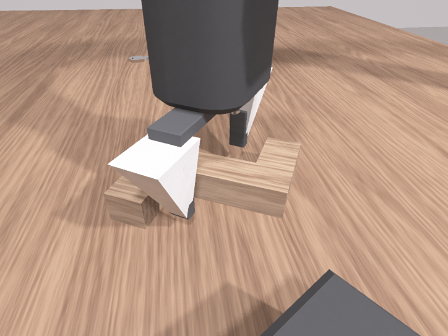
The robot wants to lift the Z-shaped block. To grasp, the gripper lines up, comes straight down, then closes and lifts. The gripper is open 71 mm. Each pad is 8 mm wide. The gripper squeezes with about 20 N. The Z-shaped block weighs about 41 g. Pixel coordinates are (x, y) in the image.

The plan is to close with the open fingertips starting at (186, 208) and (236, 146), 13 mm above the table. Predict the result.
It's held firmly, and lifts cleanly.
